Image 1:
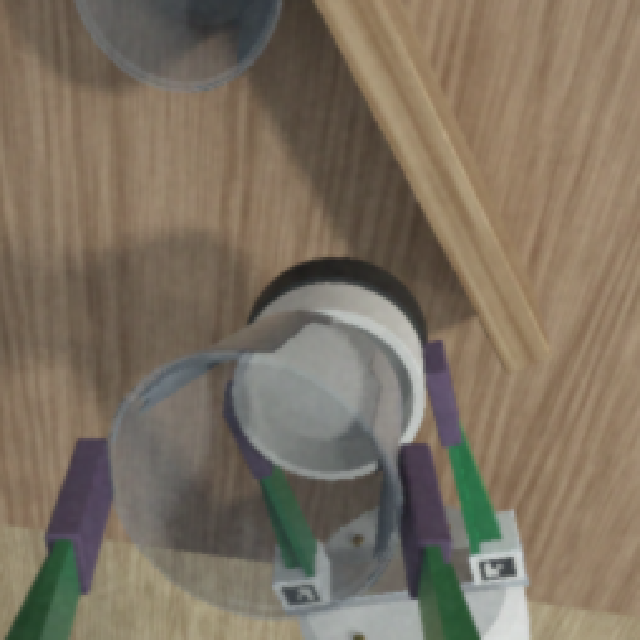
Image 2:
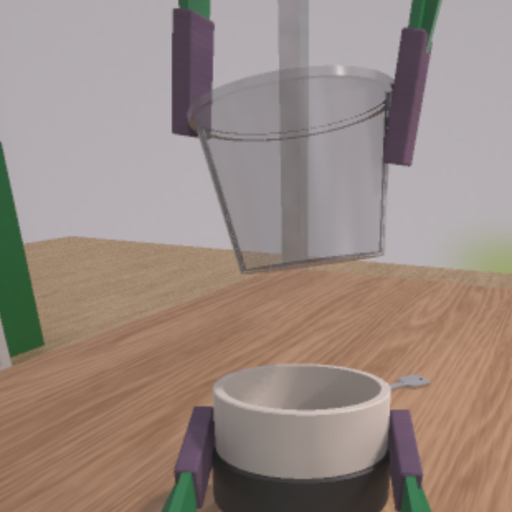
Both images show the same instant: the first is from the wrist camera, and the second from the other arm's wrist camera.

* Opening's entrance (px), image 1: [327, 400]
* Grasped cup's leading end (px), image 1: [307, 402]
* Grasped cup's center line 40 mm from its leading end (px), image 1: [252, 489]
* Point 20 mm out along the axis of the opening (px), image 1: [320, 439]
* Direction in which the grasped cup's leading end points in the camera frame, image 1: [0.28, -0.50, 0.82]
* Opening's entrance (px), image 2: [302, 385]
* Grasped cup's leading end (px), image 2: [312, 264]
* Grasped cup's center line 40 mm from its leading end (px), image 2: [294, 117]
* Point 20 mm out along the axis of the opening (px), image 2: [302, 316]
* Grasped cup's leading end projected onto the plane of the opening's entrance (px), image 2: [311, 370]
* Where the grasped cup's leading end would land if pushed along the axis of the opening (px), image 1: [320, 340]

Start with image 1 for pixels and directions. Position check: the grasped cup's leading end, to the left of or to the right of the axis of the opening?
Left

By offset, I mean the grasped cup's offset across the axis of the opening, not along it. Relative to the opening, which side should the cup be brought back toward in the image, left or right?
Right

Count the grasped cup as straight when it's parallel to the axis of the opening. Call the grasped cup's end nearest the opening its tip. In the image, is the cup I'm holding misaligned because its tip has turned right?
Yes

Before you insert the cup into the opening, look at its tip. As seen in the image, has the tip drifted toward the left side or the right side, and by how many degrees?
The right side, 10 degrees

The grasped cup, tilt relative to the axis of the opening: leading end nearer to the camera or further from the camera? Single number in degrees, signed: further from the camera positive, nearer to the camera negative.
2

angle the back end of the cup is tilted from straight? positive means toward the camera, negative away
+2°

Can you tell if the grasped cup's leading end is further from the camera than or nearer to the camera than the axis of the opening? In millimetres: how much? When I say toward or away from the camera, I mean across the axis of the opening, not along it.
Nearer, 17.0 mm

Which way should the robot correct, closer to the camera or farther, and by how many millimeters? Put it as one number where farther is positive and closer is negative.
+17.0 mm
